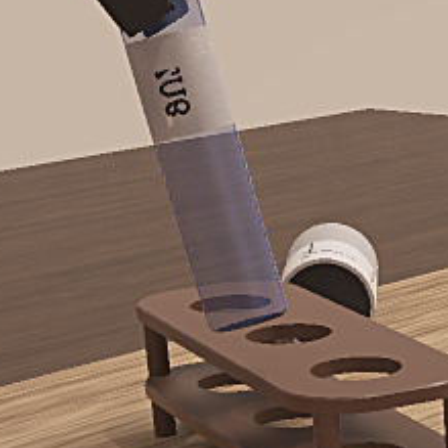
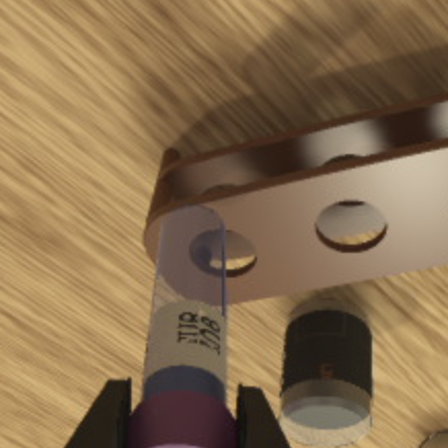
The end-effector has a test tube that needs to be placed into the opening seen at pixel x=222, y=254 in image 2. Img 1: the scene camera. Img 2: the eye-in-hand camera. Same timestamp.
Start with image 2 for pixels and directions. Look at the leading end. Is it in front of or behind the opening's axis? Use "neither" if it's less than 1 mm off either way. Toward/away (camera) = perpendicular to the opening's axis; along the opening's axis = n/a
in front

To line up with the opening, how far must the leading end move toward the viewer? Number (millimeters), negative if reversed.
-18

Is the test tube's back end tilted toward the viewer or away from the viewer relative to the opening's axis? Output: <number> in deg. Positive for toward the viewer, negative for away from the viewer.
12

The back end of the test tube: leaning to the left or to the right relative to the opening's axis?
right

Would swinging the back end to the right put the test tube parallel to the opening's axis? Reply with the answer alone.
no

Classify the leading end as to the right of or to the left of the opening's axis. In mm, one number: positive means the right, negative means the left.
-8
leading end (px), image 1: (249, 322)
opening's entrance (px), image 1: (355, 368)
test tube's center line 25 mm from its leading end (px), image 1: (211, 191)
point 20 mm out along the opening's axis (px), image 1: (348, 265)
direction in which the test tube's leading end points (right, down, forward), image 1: [0.24, 0.94, 0.26]
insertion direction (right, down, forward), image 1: [0.02, 0.94, 0.34]
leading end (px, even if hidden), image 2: (193, 230)
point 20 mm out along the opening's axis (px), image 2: (213, 313)
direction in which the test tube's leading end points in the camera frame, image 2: [0.06, -0.63, 0.77]
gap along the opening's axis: 11 mm
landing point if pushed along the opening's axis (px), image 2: (199, 197)
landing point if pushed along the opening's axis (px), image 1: (254, 381)

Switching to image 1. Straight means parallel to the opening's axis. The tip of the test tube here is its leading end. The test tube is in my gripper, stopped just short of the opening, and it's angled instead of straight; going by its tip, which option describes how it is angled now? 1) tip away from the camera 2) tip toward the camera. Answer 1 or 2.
2
